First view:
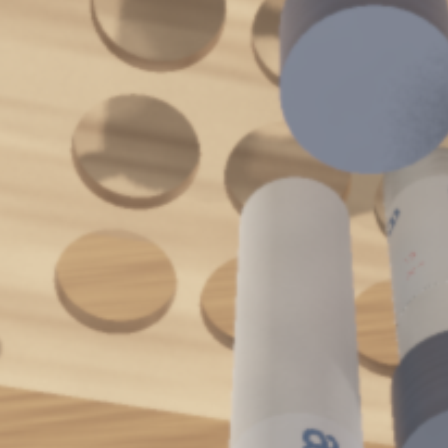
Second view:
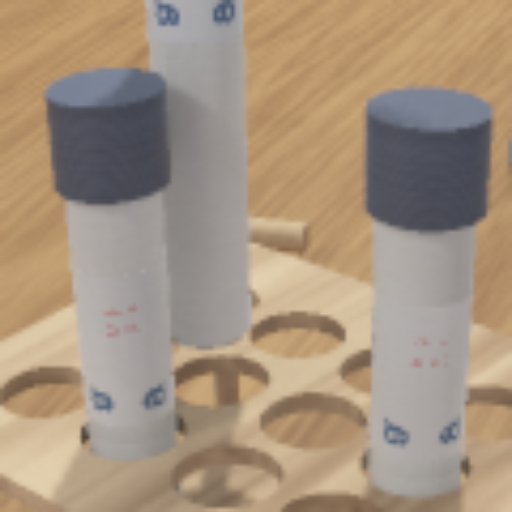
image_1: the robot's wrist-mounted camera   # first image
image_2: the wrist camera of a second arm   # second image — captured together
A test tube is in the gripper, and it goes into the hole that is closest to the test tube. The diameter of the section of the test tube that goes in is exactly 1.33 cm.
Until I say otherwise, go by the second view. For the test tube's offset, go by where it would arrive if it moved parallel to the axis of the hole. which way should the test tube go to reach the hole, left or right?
right
